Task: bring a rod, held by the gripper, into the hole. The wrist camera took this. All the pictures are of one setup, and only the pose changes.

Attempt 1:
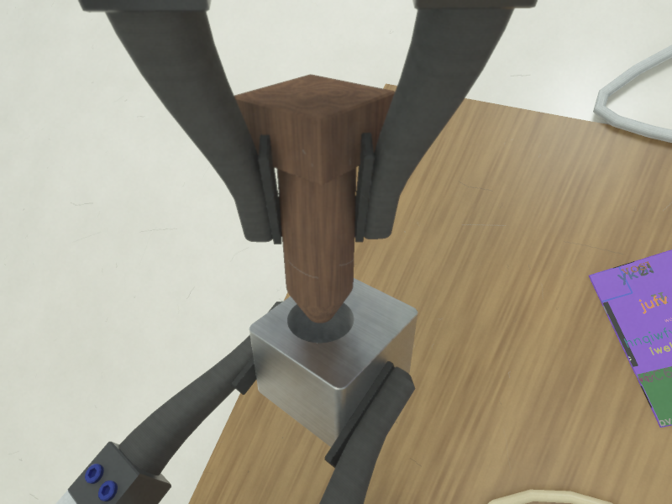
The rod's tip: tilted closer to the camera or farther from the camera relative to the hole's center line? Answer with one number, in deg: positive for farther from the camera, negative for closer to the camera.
0
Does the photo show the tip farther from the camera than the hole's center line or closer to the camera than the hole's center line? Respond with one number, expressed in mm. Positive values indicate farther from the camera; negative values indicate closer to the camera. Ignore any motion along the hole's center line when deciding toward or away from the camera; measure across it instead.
0.0
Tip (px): (320, 313)
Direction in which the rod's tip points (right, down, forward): [0.00, 0.83, 0.56]

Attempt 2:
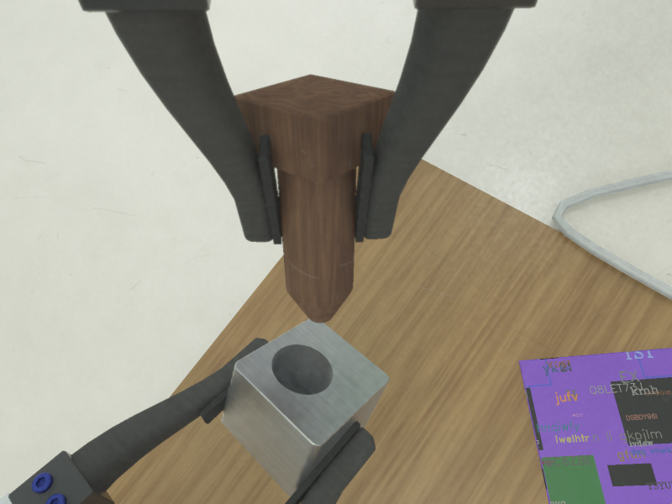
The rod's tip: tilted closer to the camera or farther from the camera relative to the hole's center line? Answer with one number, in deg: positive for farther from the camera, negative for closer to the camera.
5
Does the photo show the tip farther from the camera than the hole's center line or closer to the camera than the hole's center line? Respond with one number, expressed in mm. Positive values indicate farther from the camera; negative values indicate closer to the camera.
2.8
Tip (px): (320, 313)
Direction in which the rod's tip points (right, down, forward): [0.00, 0.83, 0.56]

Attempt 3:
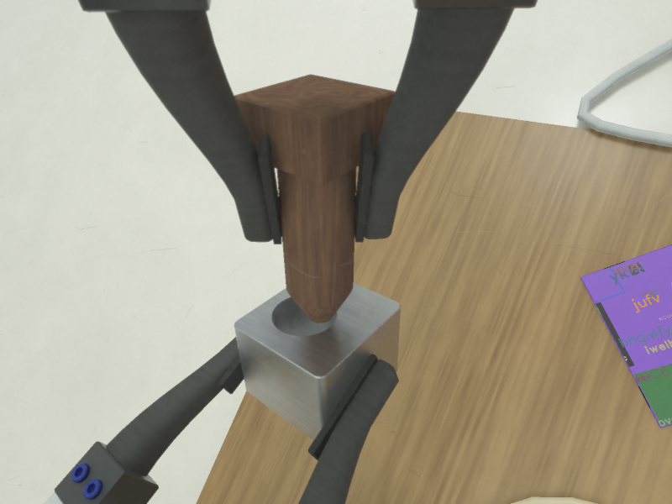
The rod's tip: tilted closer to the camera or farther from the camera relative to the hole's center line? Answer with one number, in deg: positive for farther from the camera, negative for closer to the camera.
4
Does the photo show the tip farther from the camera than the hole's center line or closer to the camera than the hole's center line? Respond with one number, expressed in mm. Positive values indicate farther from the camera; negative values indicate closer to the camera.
-2.9
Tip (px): (320, 313)
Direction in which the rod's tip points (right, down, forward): [0.00, 0.83, 0.56]

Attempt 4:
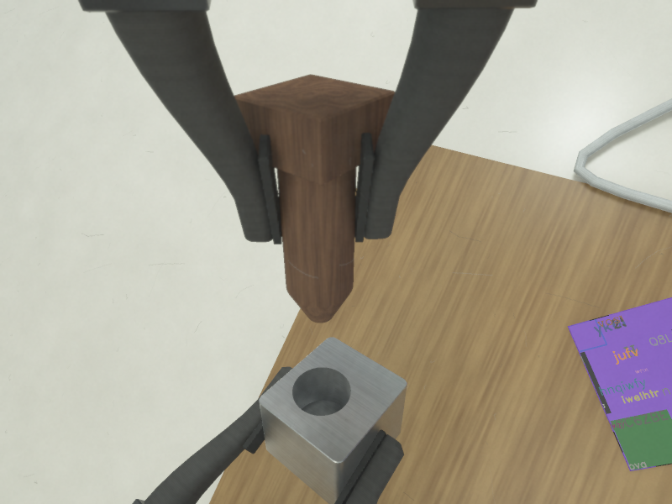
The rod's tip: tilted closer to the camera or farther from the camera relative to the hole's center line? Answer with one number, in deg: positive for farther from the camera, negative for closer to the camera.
0
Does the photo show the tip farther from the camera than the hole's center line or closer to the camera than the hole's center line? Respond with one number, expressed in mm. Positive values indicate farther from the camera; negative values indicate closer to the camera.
-0.1
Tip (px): (320, 313)
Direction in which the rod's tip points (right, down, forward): [0.00, 0.83, 0.56]

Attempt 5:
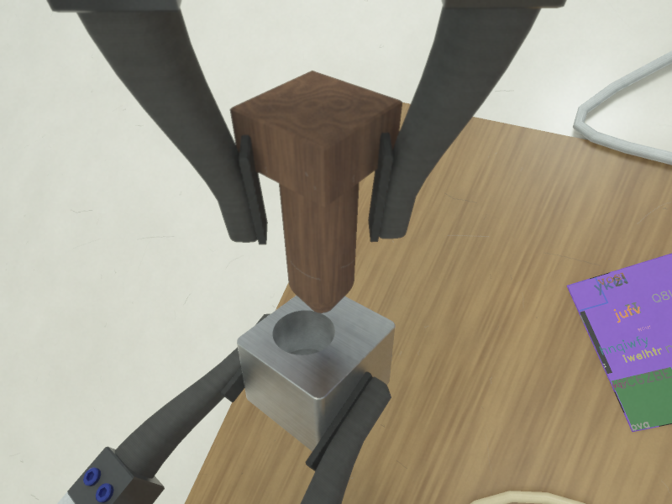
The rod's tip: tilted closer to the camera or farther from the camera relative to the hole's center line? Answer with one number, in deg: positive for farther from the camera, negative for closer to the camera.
9
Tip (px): (322, 303)
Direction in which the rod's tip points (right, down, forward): [0.00, 0.73, 0.68]

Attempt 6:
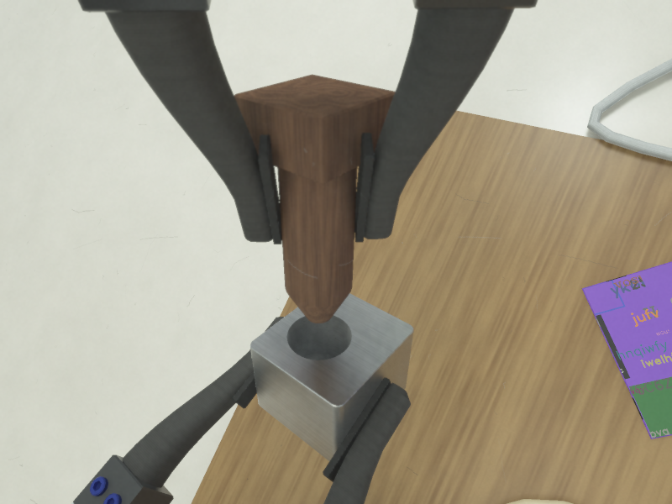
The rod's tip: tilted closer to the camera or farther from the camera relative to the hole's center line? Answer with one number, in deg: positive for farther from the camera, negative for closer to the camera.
0
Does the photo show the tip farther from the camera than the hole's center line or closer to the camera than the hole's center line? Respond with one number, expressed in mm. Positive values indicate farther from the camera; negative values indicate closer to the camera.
-0.4
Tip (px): (319, 314)
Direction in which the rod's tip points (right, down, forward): [-0.01, 0.84, 0.55]

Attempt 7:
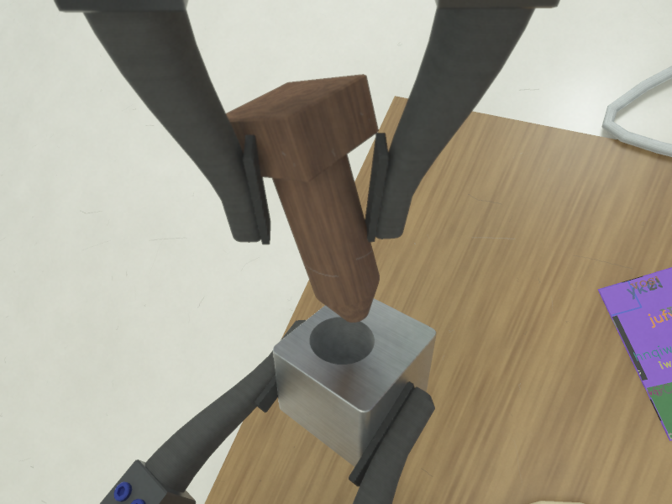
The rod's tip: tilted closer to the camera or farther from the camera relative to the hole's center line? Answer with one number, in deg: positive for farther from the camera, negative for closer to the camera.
-2
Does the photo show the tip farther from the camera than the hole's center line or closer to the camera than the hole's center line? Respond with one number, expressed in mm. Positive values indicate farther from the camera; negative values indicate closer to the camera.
0.4
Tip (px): (356, 313)
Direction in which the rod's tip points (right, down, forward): [0.26, 0.82, 0.51]

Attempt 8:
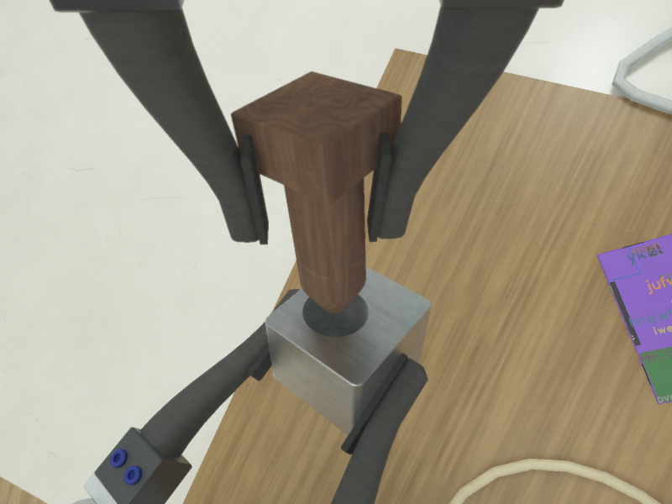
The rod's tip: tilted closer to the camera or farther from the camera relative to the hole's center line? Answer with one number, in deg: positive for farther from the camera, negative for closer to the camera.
3
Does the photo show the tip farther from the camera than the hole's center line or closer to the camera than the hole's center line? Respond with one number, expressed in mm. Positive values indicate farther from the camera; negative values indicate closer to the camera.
2.4
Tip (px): (335, 303)
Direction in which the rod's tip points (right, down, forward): [0.07, 0.74, 0.67]
